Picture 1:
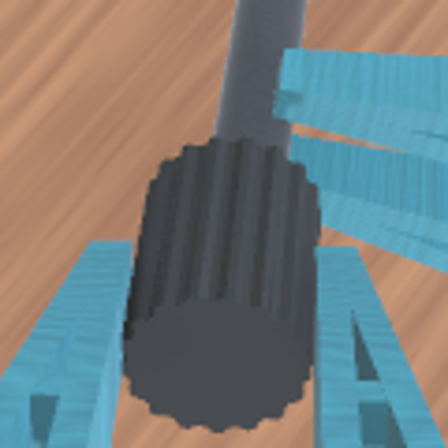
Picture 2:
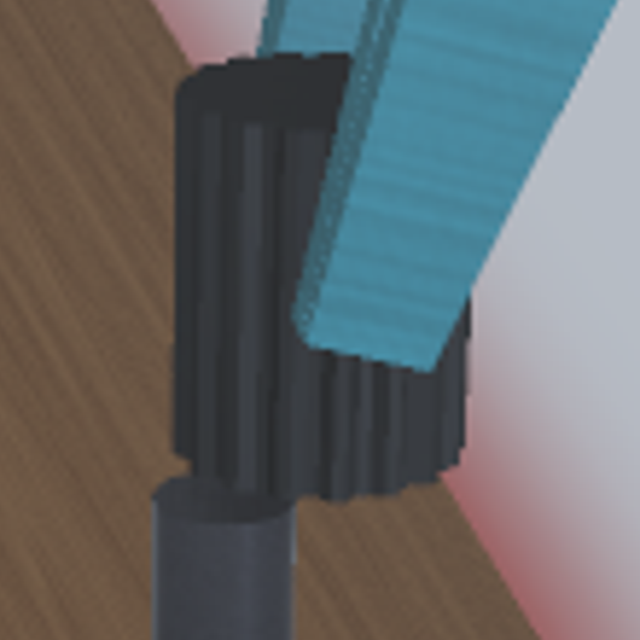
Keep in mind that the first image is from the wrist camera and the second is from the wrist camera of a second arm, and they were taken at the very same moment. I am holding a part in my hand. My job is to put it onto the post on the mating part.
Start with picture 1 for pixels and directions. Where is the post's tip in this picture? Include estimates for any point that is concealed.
(239, 226)
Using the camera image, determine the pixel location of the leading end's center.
(234, 203)
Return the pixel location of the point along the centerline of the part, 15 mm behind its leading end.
(221, 313)
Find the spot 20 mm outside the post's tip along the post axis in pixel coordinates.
(218, 372)
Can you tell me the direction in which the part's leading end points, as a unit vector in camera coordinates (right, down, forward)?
[0.03, -0.56, 0.83]
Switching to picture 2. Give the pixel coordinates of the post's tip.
(224, 496)
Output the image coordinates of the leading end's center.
(317, 443)
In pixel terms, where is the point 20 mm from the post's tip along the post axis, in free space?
(229, 169)
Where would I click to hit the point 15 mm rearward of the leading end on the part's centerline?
(325, 202)
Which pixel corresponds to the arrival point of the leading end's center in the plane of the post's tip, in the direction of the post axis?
(316, 489)
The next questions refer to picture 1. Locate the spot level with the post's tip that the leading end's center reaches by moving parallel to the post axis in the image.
(236, 184)
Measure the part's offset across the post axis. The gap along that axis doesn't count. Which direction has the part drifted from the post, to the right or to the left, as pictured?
It has drifted to the left.
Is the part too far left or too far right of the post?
left
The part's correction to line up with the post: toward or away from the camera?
Away
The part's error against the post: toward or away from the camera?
Toward
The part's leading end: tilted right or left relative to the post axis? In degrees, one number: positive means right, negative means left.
-1
